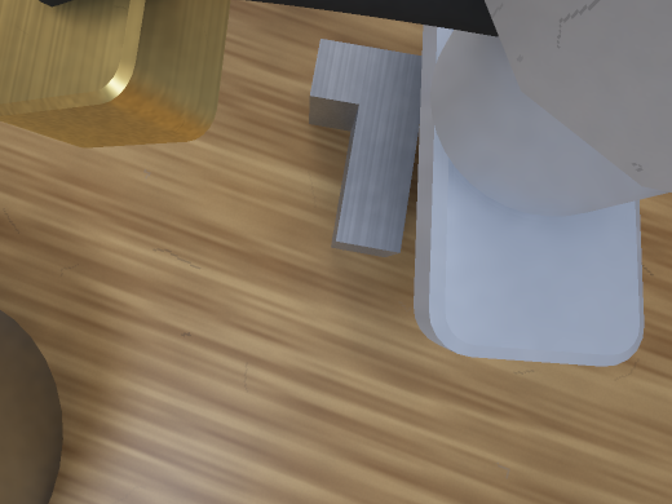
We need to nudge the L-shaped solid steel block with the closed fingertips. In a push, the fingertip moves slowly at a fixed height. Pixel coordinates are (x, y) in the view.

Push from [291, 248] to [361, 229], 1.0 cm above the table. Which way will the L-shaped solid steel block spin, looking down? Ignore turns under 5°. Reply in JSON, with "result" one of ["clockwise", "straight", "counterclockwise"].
{"result": "counterclockwise"}

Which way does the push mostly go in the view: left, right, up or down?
right
